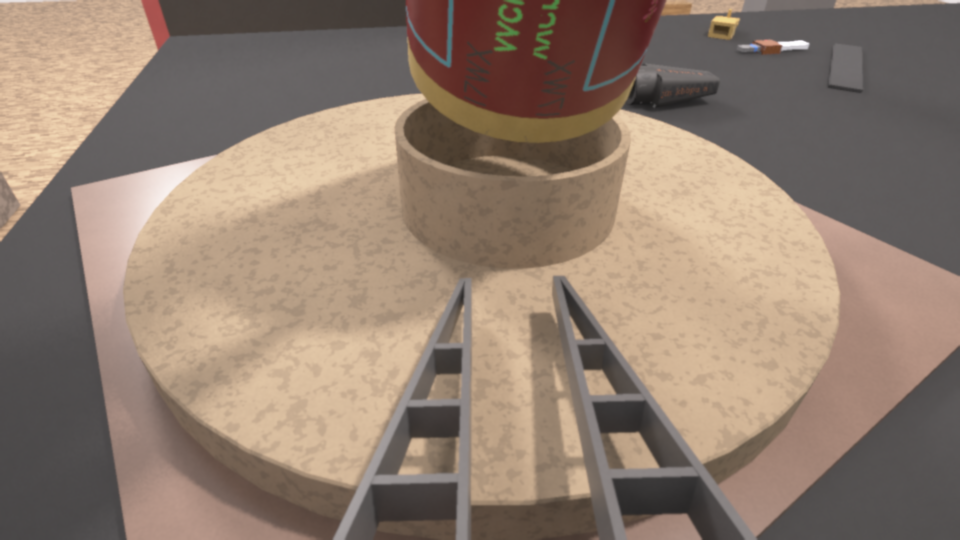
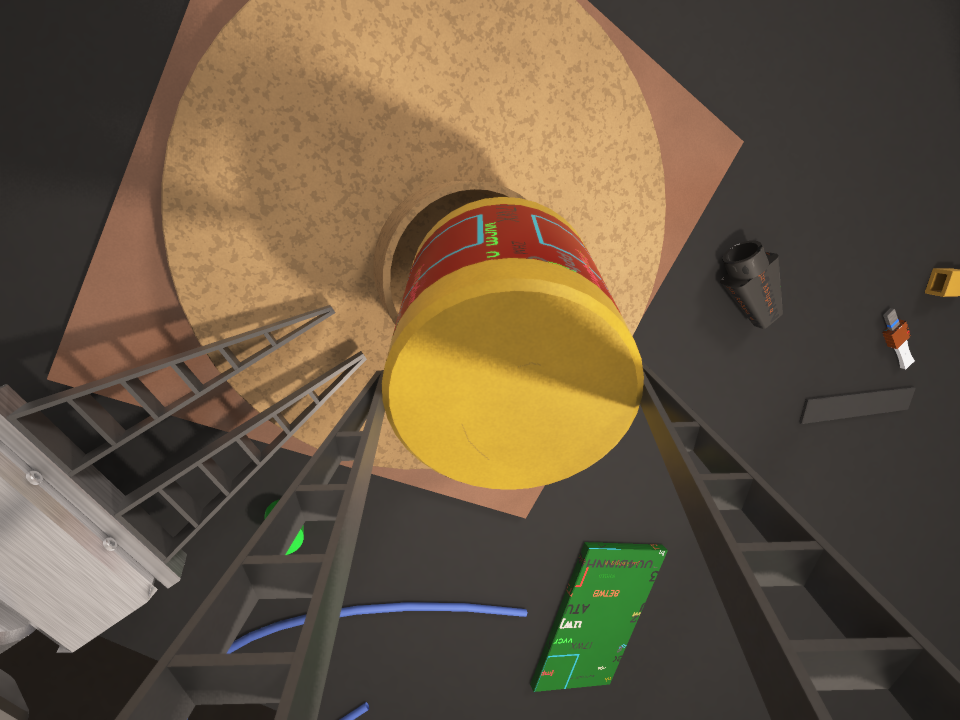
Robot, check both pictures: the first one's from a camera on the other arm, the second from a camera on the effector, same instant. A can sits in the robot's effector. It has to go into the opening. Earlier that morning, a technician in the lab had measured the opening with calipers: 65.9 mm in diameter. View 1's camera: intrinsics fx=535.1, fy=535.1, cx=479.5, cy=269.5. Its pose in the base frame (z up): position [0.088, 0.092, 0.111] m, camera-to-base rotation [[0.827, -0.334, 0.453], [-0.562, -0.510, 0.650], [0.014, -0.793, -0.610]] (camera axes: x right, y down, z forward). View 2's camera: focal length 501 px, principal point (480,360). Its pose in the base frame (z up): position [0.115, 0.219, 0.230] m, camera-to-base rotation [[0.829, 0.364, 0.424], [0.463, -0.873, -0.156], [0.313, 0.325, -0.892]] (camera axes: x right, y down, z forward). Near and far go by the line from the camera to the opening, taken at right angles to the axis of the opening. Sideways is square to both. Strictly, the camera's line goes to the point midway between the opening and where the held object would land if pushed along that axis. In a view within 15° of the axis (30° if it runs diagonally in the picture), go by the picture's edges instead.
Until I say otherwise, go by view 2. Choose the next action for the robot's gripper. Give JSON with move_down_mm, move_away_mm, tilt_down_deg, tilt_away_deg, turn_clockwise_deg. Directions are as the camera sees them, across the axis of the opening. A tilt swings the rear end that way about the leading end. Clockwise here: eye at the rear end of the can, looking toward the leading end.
{"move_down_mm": 2.3, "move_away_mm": -3.5, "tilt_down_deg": -20, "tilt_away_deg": 8, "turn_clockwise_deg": 0}
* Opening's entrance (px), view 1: (511,125)
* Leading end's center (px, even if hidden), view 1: (520,66)
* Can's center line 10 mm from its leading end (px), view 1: (525,35)
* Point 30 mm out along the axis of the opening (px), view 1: (517,19)
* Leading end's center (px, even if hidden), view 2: (500,286)
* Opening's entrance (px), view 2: (475,279)
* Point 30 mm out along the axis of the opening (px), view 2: (503,295)
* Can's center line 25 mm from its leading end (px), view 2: (504,319)
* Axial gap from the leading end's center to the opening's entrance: 16.6 mm
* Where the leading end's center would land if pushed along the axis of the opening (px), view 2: (485,278)
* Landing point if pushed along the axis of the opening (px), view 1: (516,120)
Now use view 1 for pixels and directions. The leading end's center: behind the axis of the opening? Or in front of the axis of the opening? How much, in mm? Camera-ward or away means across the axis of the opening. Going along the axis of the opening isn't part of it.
Behind, 3.9 mm
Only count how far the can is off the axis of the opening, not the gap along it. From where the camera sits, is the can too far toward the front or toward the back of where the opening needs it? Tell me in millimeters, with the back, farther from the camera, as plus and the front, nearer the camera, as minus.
+3.9 mm
